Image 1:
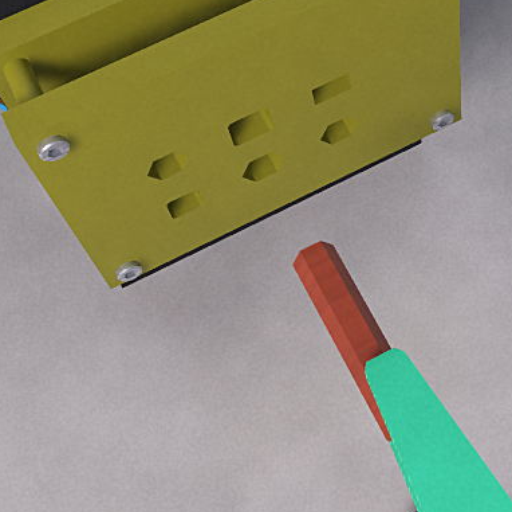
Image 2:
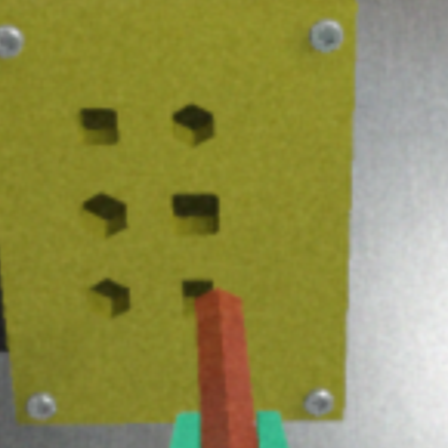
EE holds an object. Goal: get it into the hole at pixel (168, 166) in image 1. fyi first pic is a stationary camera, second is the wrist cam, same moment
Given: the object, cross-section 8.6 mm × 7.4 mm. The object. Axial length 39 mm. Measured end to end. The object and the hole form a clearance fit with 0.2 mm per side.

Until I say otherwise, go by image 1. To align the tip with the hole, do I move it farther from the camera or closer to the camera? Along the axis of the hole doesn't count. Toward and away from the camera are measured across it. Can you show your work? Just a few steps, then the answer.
Image 1: tip at (312, 254), hole at (168, 166)
Image 2: tip at (218, 310), hole at (192, 125)
Let g be the gap along the axis, d the offset away from image 1's camera, and s the offset to the right in image 1
s ≈ 16.9 mm
In image 1 it looks 26.8 mm out along the axis: 0.86 g + 0.52 d - 0.02 s = 26.8
In image 2 it looks 5.4 mm across the axis (right is positive): -0.99 d + 0.12 s = 5.4
Solving: g = 33.6 mm, d = -3.4 mm
Answer: Farther
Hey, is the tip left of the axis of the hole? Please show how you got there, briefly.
Tip at (312, 254), hole at (168, 166)
Gap along the axis ≈ 33.7 mm
Pushed straight in, it lands at (239, 120)
Its miss has a component of 84.9 px right
Scale that way ≈ 5.03 px/mm
Offset = 84.9 / 5.03 = 16.9 mm
Answer: No
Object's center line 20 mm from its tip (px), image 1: (359, 340)
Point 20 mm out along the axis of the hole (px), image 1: (207, 245)
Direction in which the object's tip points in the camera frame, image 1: [-0.47, -0.76, 0.44]
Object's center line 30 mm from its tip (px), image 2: (228, 436)
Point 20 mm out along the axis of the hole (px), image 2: (190, 177)
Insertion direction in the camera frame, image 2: [0.01, -0.39, 0.92]
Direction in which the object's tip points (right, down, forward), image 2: [-0.04, -0.39, 0.92]
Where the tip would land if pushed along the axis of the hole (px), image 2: (217, 205)
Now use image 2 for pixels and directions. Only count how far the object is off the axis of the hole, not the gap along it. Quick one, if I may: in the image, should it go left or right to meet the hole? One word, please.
left
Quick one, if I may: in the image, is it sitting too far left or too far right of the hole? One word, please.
right
